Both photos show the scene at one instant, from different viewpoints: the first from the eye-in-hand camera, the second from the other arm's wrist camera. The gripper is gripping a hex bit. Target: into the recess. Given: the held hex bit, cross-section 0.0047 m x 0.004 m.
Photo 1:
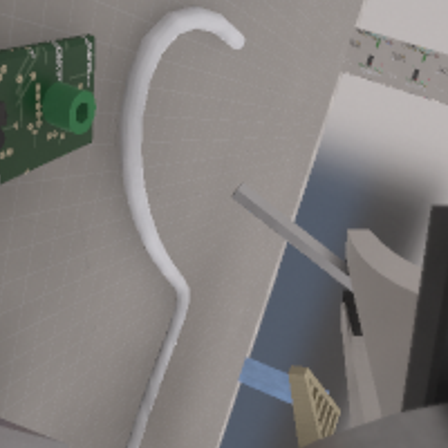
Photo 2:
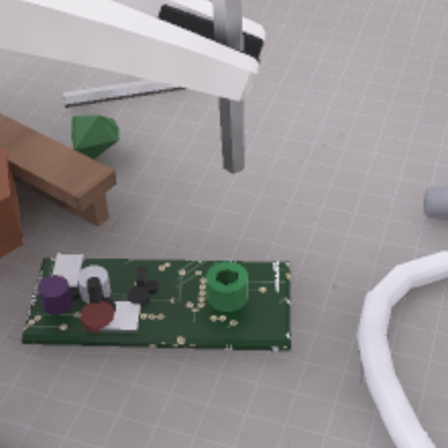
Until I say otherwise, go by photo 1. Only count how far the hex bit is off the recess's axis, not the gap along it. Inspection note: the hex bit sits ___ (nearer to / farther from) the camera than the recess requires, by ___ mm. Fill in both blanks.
Farther from, 4.7 mm
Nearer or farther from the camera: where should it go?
nearer
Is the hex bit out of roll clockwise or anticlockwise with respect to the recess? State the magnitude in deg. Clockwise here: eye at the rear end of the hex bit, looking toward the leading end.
3 degrees clockwise
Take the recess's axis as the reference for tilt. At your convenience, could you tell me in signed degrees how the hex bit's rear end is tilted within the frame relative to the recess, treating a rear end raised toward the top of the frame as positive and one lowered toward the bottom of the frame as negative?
-18°
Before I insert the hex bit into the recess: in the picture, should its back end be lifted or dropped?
Lifted
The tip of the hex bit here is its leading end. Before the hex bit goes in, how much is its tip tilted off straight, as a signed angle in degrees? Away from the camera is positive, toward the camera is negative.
-9°
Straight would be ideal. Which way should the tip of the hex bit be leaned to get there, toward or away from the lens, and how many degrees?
Away from the lens, 9°
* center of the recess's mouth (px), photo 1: [82, 113]
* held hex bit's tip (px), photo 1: [236, 189]
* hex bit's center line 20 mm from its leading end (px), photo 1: [308, 246]
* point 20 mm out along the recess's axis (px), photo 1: [163, 141]
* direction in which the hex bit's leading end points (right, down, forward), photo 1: [-0.79, -0.61, -0.04]
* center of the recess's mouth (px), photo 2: [227, 276]
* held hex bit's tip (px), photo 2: [234, 164]
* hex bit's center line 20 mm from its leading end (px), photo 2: [231, 103]
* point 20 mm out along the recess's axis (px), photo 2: [225, 211]
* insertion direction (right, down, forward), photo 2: [0.05, 0.69, 0.72]
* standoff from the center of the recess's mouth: 37.4 mm
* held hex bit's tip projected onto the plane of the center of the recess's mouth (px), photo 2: [236, 296]
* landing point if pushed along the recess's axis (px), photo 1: [88, 135]
